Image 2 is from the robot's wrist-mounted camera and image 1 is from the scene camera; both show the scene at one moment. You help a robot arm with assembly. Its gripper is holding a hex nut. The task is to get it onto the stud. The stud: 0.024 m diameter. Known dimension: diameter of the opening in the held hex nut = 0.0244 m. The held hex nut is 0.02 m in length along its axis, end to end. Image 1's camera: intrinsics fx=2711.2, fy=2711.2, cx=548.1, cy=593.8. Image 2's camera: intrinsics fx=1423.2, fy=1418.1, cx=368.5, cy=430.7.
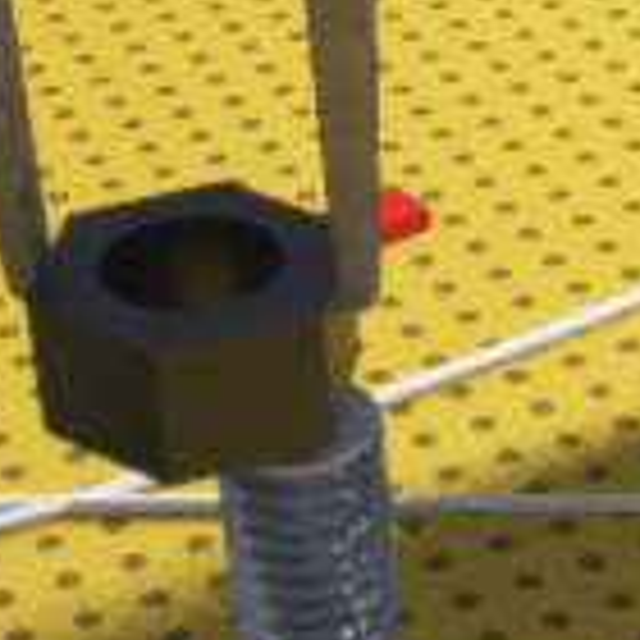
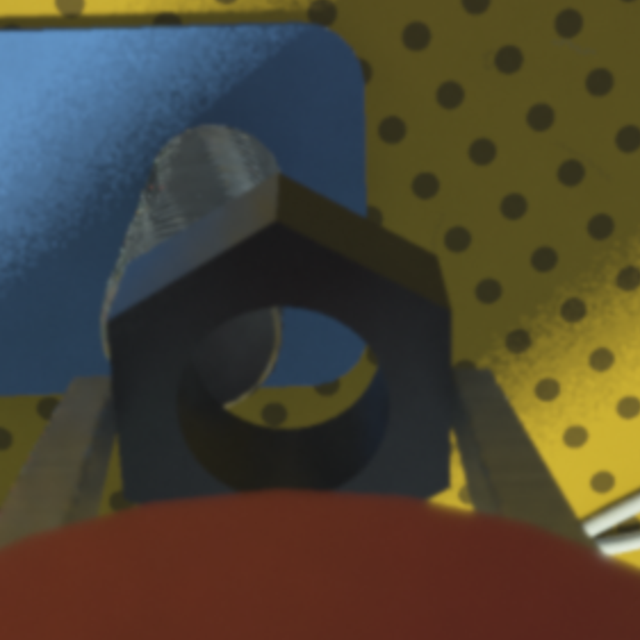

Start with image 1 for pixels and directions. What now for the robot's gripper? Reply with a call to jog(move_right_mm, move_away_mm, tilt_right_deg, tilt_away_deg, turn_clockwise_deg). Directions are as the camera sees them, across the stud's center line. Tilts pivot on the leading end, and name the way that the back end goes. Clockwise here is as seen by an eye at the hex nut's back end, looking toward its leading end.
jog(11.7, -3.5, -1, 0, 0)
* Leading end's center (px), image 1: (205, 394)
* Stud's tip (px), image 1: (296, 417)
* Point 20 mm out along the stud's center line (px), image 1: (283, 289)
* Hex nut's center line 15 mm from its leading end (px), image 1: (194, 298)
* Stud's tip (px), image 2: (190, 334)
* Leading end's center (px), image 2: (286, 341)
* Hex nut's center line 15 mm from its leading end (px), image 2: (284, 388)
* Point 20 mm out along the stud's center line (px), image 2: (179, 394)
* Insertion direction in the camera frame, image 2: [-0.05, -0.41, 0.91]
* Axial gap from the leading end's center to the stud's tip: 0.28 cm
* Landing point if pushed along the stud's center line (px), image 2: (286, 334)
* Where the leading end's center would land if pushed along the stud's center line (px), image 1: (207, 412)
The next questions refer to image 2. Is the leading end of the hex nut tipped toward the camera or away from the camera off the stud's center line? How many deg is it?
Toward, 1 degree
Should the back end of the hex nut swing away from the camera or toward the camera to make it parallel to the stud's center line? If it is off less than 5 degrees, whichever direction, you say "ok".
ok
